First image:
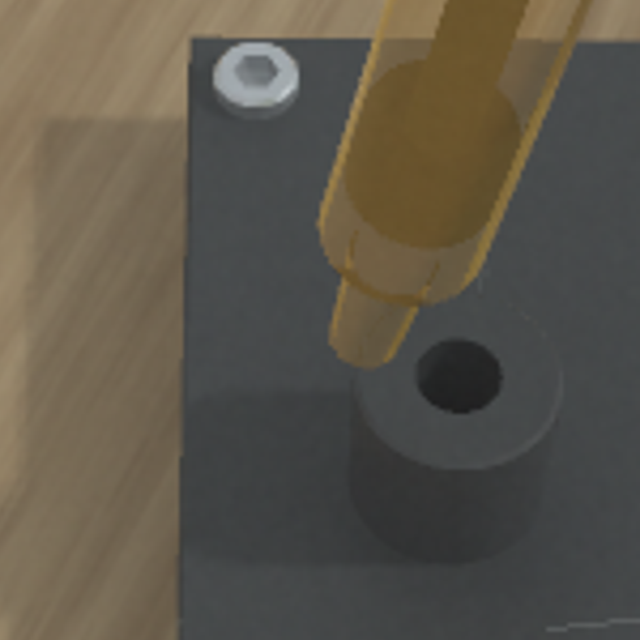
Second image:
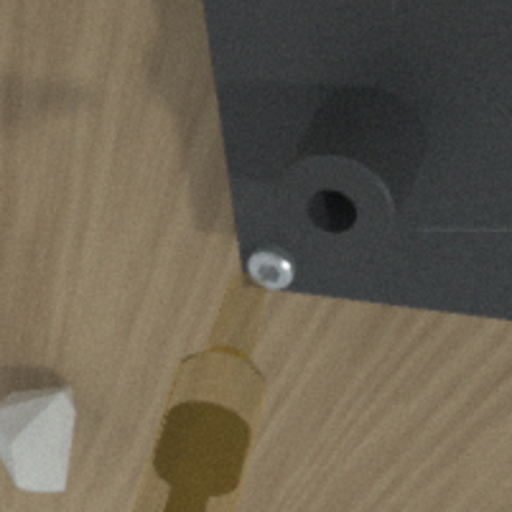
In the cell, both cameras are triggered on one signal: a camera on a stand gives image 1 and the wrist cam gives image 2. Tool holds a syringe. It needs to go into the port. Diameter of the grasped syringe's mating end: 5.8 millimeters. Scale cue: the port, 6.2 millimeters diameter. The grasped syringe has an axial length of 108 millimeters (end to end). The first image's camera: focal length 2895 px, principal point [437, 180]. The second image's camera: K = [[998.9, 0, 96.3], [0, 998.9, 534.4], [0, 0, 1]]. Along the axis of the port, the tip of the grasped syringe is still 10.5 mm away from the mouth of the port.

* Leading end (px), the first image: [364, 337]
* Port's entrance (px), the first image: [458, 375]
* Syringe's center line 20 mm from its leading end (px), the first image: [420, 185]
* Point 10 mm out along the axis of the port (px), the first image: [467, 296]
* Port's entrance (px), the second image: [331, 211]
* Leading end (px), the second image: [248, 286]
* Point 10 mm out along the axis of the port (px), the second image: [304, 267]
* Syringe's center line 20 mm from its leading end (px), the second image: [209, 422]
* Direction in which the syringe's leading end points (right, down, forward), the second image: [0.28, -0.86, 0.43]
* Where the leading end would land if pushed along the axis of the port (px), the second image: [278, 230]
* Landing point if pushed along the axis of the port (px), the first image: [359, 419]

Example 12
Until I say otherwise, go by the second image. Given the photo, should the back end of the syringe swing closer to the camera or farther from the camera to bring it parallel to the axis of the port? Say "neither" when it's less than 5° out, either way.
neither

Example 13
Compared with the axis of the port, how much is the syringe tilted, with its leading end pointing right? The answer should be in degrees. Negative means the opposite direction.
-9.4

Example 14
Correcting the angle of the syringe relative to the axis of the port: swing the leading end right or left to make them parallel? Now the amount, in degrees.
9.4° right

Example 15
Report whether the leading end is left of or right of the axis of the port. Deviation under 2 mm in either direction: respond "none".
Left

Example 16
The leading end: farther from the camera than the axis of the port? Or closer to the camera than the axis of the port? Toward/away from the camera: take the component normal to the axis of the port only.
Farther

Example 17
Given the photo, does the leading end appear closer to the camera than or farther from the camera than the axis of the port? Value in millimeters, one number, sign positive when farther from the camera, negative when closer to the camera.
6

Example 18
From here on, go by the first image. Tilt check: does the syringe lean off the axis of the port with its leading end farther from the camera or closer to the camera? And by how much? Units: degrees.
4.8° farther

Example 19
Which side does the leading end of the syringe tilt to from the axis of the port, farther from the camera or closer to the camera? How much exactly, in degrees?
4.8° farther
